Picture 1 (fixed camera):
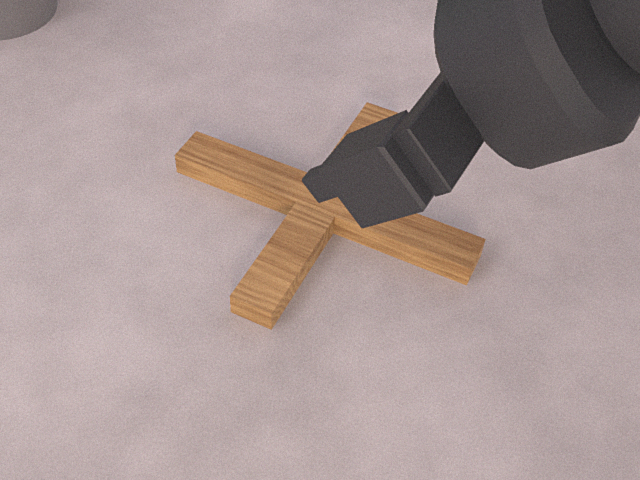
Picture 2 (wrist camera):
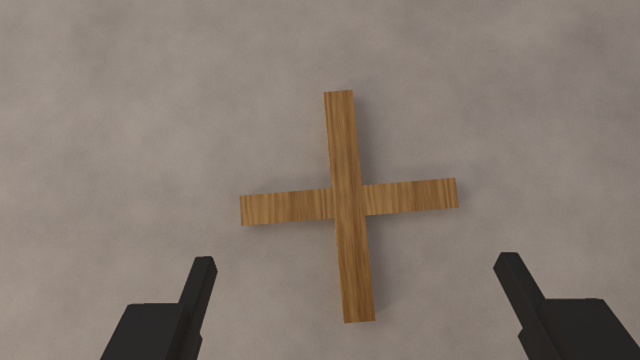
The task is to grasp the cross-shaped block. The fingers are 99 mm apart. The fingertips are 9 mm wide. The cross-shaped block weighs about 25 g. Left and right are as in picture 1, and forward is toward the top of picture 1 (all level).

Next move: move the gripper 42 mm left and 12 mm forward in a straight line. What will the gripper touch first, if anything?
Nothing
